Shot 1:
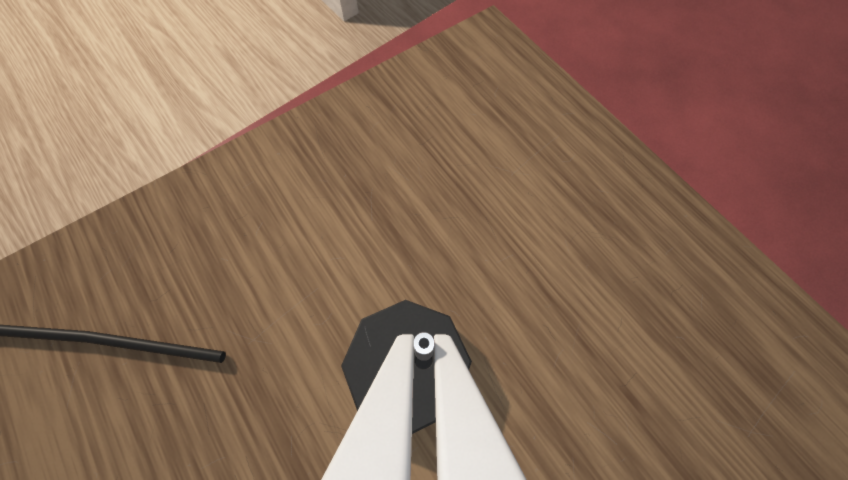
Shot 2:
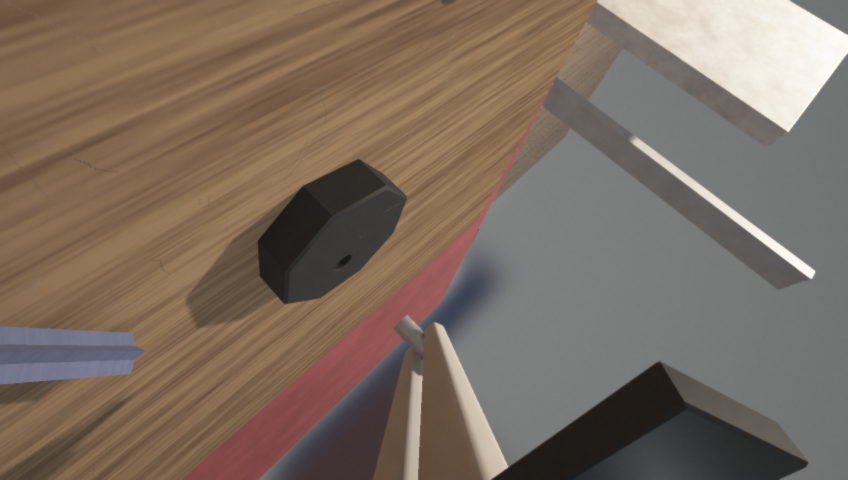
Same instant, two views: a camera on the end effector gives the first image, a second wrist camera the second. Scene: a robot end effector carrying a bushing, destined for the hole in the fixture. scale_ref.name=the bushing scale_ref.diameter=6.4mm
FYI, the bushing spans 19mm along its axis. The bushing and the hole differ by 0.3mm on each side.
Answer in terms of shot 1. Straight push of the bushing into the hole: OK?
Yes. It's lined up and straight, so guide it straight in.
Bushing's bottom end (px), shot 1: [423, 350]
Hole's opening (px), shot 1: [423, 359]
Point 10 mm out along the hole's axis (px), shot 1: [423, 357]
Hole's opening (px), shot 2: [343, 262]
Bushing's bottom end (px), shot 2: [400, 322]
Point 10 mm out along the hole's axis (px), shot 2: [363, 283]
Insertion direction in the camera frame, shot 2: [-0.70, -0.68, 0.23]
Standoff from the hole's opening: 28 mm
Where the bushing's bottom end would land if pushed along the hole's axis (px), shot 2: [343, 262]
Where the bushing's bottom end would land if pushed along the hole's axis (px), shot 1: [423, 359]
